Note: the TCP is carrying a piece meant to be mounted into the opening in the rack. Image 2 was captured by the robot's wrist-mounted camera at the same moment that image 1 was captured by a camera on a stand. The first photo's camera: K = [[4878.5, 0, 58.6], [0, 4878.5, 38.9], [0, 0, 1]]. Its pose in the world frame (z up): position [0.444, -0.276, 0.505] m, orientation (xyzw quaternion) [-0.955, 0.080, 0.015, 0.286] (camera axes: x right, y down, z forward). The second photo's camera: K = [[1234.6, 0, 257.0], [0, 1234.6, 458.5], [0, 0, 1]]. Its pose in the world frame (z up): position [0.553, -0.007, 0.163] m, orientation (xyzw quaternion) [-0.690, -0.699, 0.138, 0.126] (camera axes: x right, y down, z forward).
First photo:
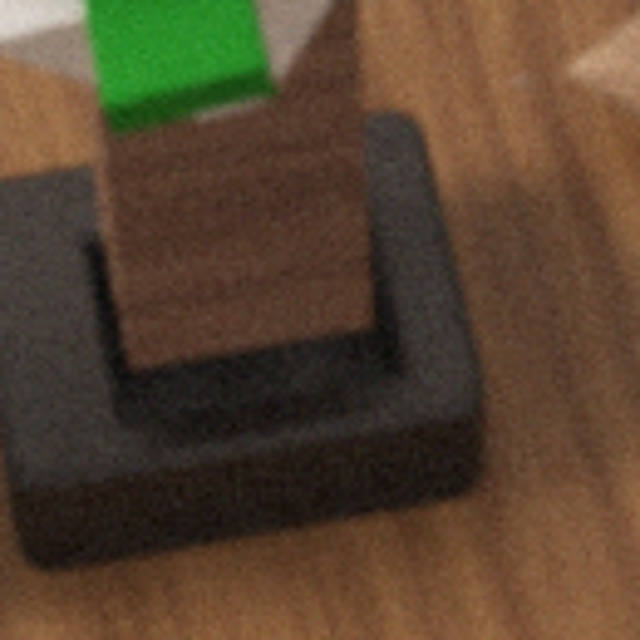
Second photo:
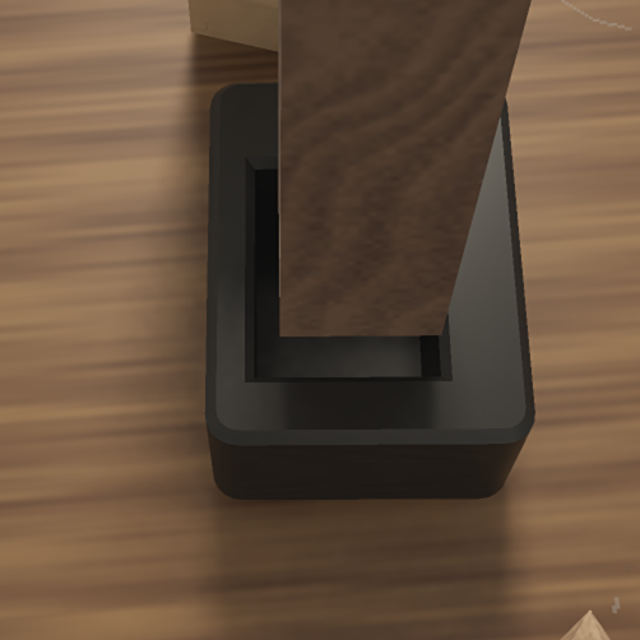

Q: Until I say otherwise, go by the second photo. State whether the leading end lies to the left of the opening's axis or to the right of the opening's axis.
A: right

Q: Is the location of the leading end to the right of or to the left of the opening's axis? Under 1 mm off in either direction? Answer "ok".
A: right

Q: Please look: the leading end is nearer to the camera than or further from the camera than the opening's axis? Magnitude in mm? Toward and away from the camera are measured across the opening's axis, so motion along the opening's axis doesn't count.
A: 0.7 mm further

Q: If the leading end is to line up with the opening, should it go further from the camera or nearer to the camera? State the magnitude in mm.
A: 0.7 mm nearer

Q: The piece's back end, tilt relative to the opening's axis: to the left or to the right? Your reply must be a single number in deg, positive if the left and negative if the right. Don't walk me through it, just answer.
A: 0
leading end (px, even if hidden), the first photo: (236, 276)
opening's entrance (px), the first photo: (244, 304)
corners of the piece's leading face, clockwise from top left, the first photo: (110, 229), (333, 189), (363, 324), (137, 365)
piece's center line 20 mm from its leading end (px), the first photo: (227, 184)
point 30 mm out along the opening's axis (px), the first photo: (232, 167)
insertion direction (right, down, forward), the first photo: [0.07, 0.54, 0.84]
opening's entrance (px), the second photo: (345, 264)
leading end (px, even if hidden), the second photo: (356, 242)
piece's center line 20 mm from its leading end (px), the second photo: (367, 148)
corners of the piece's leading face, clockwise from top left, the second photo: (284, 157), (423, 156), (433, 332), (286, 333)
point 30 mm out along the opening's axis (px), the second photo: (359, 122)
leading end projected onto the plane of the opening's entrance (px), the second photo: (354, 260)
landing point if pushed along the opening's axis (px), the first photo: (237, 296)
